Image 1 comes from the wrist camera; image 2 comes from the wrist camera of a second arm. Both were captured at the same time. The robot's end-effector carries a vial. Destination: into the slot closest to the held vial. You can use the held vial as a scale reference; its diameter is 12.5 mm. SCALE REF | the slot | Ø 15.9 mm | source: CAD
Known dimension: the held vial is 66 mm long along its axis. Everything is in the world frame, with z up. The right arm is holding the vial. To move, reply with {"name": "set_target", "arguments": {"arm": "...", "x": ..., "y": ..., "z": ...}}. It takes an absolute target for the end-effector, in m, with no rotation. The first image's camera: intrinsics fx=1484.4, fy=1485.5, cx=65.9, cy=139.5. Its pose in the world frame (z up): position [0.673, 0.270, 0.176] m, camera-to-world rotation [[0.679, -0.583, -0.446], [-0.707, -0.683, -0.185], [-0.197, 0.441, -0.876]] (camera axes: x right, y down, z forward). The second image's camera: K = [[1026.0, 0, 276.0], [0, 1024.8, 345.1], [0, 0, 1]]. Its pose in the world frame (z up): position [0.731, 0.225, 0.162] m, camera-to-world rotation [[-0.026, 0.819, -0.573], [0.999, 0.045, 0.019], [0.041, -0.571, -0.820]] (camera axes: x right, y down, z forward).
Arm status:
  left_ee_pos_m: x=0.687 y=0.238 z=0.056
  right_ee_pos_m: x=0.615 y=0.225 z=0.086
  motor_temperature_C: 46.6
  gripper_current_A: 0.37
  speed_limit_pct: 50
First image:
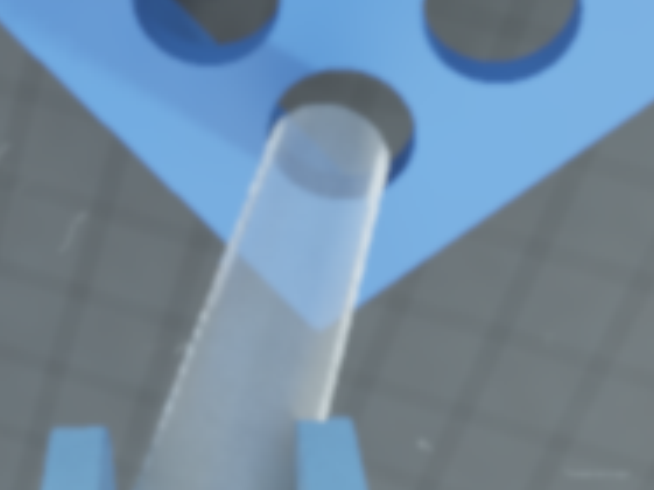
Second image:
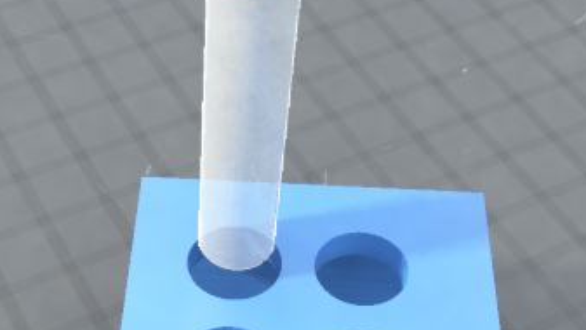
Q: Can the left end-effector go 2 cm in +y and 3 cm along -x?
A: {"name": "set_target", "arguments": {"arm": "left", "x": 0.657, "y": 0.258, "z": 0.056}}
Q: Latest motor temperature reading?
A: 46.6 C
